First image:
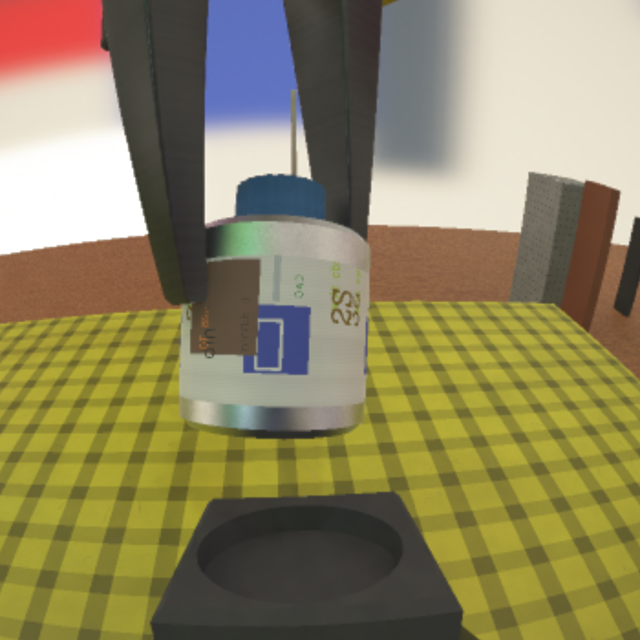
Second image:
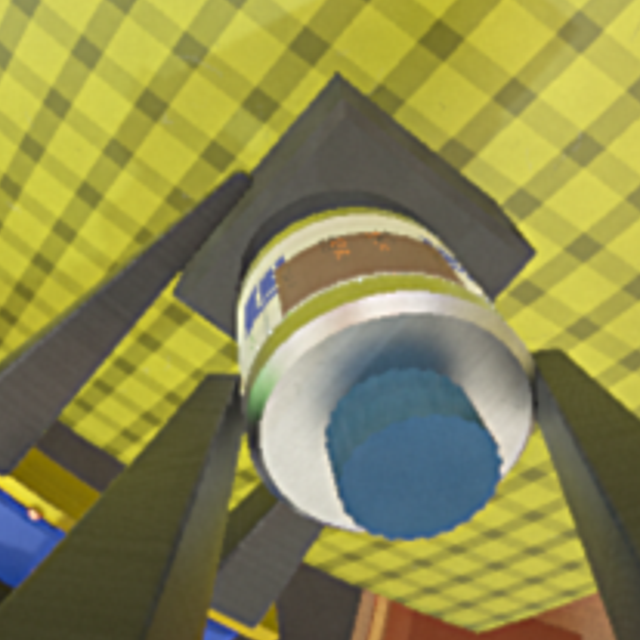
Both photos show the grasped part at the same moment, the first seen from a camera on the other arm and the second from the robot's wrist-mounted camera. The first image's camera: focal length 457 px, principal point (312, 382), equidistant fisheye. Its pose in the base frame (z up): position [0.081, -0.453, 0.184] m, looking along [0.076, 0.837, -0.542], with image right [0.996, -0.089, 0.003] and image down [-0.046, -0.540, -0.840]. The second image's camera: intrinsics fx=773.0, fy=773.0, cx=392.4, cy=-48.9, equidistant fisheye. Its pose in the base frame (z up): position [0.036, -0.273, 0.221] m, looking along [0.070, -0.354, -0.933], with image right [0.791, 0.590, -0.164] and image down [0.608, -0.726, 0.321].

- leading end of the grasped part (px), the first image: (271, 423)
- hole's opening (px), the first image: (299, 544)
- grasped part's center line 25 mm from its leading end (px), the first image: (275, 313)
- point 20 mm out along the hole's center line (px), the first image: (295, 463)
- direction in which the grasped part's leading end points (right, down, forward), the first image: [-0.04, 1.00, 0.06]
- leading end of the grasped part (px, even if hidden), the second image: (351, 309)
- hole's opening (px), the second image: (344, 289)
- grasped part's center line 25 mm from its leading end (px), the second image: (376, 373)
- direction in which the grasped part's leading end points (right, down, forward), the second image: [-0.21, 0.02, 0.98]
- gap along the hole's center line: 27.5 mm
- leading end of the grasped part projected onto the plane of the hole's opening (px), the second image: (344, 256)
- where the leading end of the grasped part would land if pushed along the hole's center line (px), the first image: (277, 533)
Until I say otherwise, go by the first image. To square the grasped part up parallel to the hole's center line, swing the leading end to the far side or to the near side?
far side
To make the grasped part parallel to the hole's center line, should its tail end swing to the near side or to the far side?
near side
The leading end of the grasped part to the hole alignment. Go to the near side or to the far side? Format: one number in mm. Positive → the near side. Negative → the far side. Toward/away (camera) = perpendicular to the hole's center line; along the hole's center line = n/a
6.6
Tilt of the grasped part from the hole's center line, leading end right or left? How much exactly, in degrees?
5° left
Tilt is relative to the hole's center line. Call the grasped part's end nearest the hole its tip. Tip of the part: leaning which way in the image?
Left
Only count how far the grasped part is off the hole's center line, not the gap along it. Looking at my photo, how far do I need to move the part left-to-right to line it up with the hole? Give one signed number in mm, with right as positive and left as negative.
+4.9 mm
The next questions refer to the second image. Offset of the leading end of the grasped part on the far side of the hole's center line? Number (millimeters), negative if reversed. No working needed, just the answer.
-8.2
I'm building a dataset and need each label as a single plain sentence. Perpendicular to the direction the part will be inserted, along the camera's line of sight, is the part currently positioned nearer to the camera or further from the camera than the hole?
It is positioned nearer to the camera.
